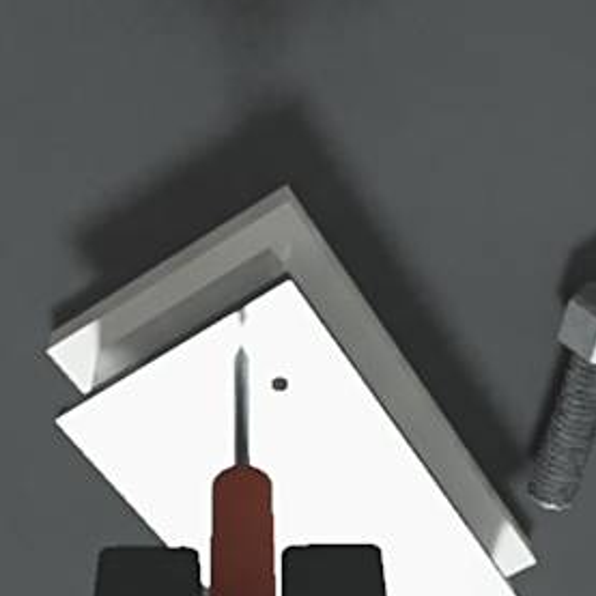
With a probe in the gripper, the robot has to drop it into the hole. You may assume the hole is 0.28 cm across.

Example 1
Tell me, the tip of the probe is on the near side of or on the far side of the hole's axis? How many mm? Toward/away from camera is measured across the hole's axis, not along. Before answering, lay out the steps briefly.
Tip at (241, 343), hole at (279, 384)
Gap along the axis ≈ 1.3 mm
Pushed straight in, it lands at (241, 339)
Its miss has a component of 47.6 px to the near side
Scale that way ≈ 6.38 px/mm
Offset = 47.6 / 6.38 = 7.5 mm
Final answer: 7.5 mm to the near side
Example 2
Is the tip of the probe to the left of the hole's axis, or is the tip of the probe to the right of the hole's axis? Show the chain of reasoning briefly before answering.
Tip at (241, 343), hole at (279, 384)
Gap along the axis ≈ 1.3 mm
Pushed straight in, it lands at (241, 339)
Its miss has a component of 35.9 px left
Scale that way ≈ 7.38 px/mm
Offset = 35.9 / 7.38 = 4.9 mm
Final answer: Left
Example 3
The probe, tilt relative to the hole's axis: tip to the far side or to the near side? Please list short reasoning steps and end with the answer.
Tip at (241, 343)
30 mm back along its center line: (242, 498)
If it were straight, that would be at (245, 475)
The difference has a component of 23.8 px to the far side
At about 7.08 px/mm, that's 23.8 / 7.08 = 3.4 mm
Its back end leans asin(3.4 / 30) = 7° that way, so its tip points to the near side
Final answer: Near side
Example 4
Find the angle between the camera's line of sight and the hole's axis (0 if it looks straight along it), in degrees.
32
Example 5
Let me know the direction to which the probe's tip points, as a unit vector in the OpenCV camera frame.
[0.00, -0.67, 0.74]
